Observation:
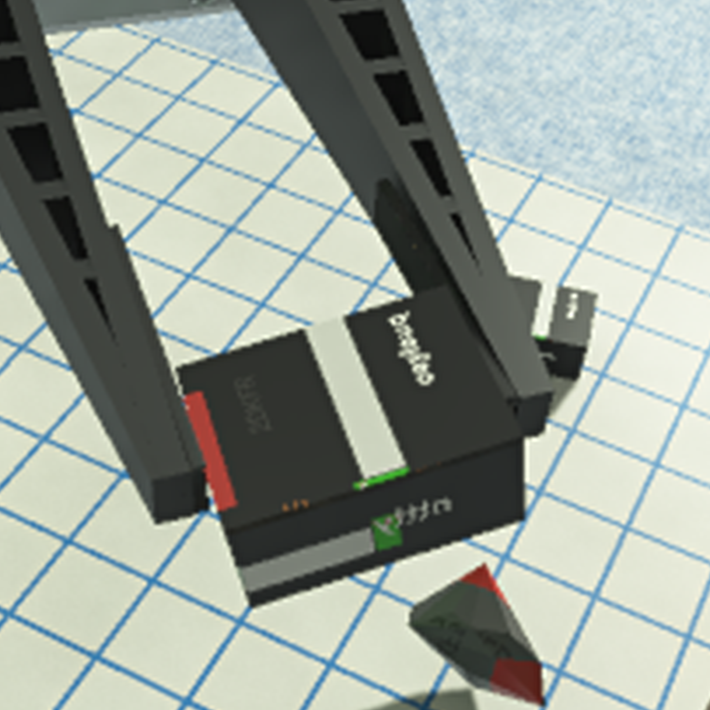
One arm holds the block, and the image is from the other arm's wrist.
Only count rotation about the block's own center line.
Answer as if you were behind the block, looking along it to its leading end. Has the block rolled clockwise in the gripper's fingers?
Yes
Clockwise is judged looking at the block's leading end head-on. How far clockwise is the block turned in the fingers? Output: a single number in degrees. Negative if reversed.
-10
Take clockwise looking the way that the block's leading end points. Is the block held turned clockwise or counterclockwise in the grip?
Clockwise
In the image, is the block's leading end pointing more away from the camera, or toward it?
Toward
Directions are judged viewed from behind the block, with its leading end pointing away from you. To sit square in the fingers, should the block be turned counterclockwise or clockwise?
Counterclockwise
